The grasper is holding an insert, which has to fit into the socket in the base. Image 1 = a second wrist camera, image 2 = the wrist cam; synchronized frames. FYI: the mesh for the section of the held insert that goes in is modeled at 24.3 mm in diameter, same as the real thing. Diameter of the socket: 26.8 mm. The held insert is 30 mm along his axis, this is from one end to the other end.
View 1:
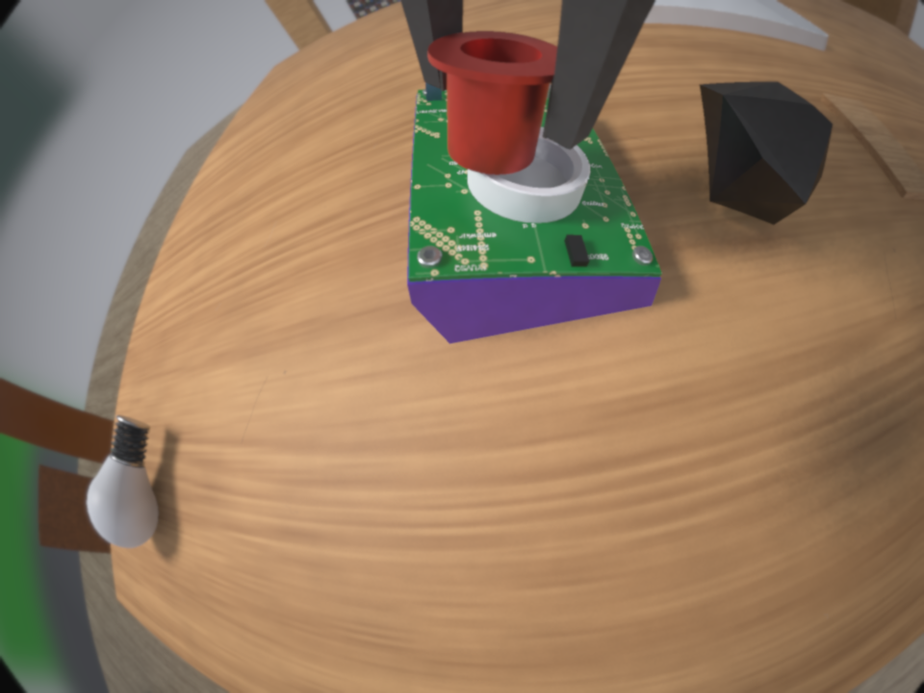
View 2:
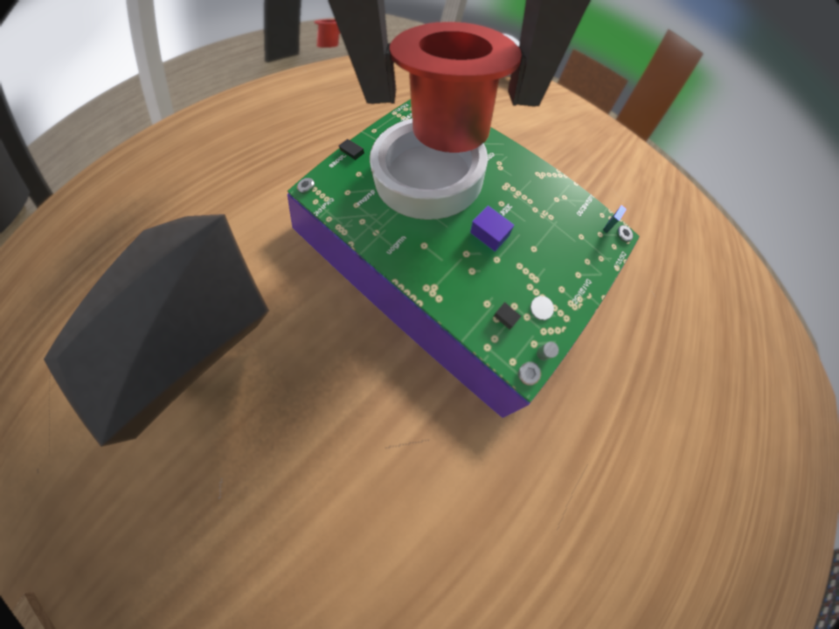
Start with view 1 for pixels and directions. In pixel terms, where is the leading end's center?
(491, 148)

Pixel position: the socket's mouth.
(530, 154)

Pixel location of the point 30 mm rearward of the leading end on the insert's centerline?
(501, 50)

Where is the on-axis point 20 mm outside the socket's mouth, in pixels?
(542, 95)

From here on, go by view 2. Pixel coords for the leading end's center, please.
(451, 126)

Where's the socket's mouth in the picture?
(428, 152)

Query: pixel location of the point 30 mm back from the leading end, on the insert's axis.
(455, 44)

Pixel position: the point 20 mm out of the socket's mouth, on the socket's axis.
(427, 100)

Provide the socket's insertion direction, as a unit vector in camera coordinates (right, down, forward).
[0.01, 0.27, 0.96]

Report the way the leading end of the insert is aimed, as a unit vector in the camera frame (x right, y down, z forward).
[0.01, 0.27, 0.96]

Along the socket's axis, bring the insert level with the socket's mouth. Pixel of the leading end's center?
(450, 132)

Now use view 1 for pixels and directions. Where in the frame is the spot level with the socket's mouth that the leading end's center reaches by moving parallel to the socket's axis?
(490, 155)

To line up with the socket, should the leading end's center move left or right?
right

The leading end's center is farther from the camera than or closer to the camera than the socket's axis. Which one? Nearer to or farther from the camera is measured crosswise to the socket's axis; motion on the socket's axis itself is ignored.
closer

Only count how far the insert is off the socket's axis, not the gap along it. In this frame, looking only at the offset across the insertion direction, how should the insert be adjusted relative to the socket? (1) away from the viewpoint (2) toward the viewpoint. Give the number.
1

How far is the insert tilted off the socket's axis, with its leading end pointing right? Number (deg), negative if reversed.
0
